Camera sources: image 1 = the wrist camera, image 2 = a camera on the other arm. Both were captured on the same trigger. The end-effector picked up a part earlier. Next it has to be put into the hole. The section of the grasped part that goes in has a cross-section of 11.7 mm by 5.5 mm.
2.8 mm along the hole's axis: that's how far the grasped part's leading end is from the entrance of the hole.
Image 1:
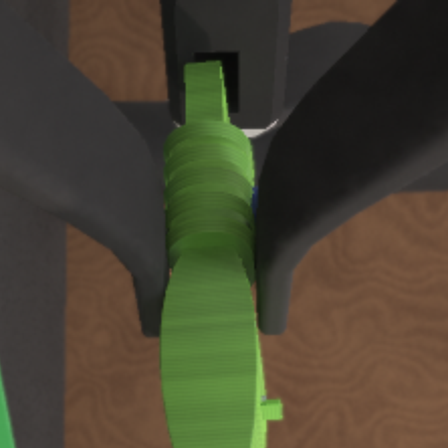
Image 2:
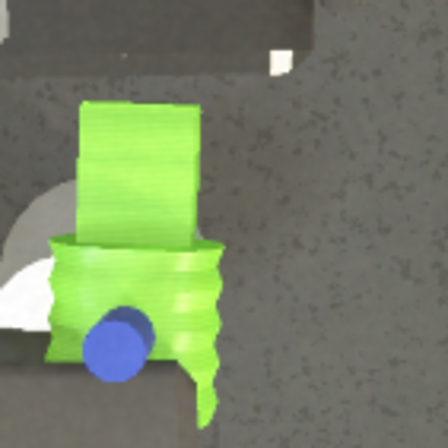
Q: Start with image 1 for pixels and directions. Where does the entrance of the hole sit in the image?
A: [216, 84]

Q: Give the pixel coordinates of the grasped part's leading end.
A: [207, 90]

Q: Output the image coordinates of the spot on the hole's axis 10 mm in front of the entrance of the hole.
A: [218, 136]

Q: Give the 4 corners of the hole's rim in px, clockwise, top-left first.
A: [193, 52], [239, 51], [238, 113], [195, 114]

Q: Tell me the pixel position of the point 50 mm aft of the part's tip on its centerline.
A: [215, 374]

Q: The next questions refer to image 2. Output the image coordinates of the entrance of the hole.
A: [158, 74]

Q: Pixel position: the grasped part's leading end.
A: [141, 102]

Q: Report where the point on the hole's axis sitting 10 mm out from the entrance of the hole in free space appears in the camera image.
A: [160, 174]

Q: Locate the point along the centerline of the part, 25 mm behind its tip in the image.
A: [133, 343]

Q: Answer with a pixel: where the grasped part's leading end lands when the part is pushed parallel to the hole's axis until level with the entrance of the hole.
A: [141, 75]

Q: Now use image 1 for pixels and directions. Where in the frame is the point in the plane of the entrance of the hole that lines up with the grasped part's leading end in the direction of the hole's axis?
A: [207, 75]

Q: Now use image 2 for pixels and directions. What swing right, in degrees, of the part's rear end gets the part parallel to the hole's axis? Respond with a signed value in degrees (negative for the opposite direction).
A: +3

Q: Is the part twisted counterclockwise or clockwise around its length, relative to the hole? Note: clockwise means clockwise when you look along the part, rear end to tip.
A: Counterclockwise

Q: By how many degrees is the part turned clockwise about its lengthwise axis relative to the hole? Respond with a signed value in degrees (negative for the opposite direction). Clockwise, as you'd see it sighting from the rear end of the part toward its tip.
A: -6

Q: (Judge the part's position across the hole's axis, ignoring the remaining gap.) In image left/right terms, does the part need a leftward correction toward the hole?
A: No

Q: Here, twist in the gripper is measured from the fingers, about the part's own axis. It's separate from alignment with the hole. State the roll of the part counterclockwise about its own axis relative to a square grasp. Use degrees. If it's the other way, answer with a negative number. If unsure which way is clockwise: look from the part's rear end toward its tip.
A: +6

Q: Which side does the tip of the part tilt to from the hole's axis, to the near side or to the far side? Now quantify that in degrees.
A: 0°

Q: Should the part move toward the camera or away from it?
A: toward

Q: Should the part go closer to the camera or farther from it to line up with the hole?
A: Closer

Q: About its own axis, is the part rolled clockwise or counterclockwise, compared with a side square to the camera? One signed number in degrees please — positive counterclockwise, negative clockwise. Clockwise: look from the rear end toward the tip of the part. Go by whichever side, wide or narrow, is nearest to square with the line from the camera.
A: +7
